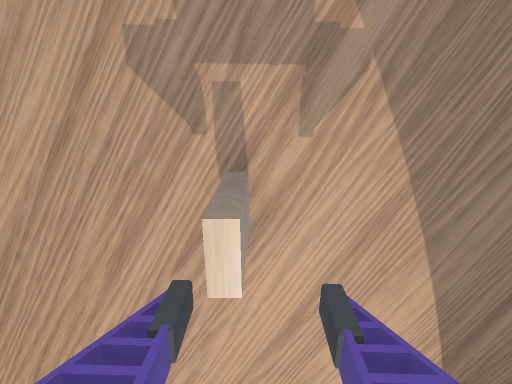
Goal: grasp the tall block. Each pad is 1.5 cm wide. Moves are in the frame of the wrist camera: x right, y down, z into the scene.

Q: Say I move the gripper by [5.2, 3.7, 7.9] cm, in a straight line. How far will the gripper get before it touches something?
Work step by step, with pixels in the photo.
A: Path of the gripper's tip: [256, 296] to [321, 304]
Height above the table: 11.4 cm to 4.9 cm
After 2.1 cm, a finger hits the tall block at [217, 285].
Answer: About 2.1 cm

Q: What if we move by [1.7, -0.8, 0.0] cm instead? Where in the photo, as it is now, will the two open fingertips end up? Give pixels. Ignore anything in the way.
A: [225, 278] and [352, 281]

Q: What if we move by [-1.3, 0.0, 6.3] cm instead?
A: [194, 262] and [281, 264]

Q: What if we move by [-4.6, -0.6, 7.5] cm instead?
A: [156, 250] and [237, 252]

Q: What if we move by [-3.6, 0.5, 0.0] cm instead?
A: [121, 304] and [247, 307]

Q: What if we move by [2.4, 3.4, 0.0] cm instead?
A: [241, 362] and [368, 366]

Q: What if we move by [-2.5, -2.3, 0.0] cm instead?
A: [143, 250] and [269, 253]

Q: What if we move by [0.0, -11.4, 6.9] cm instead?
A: [214, 110] and [298, 112]

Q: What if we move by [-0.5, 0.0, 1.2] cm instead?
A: [188, 285] and [305, 288]
